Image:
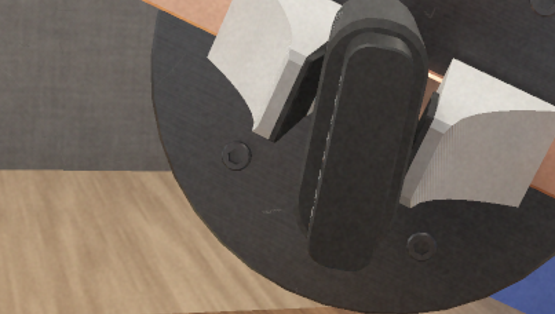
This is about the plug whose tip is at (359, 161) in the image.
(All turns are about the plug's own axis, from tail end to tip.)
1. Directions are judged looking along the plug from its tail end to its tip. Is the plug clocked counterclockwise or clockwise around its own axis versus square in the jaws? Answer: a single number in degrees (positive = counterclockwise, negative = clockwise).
-13
